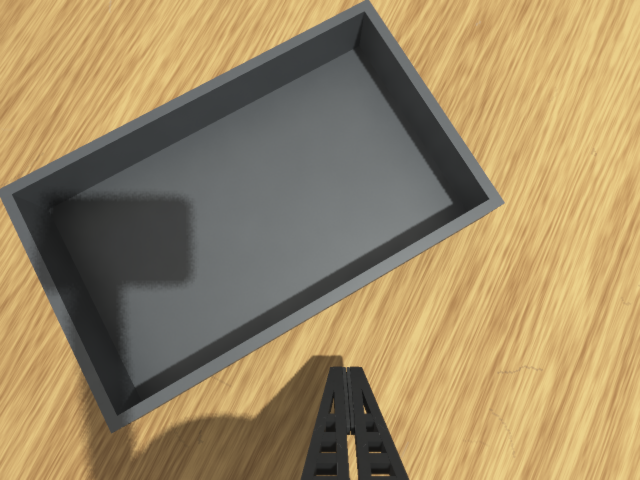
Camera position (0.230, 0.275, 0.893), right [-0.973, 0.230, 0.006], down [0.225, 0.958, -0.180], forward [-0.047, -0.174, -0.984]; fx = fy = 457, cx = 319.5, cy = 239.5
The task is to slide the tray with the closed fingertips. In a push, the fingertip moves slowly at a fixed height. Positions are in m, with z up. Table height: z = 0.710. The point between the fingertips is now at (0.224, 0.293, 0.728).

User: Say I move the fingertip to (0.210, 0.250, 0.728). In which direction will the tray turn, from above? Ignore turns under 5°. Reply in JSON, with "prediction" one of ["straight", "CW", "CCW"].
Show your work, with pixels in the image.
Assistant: The push goes from (345, 371) to (353, 242).
In the image, it goes mostly up.
The center of mass is at (257, 208). Projected to the push's height, it's at (254, 202).
The push's line passes right of the center of mass.
Pushing up, right of the center of mass, turns it counterclockwise.
Answer: {"prediction": "CCW"}
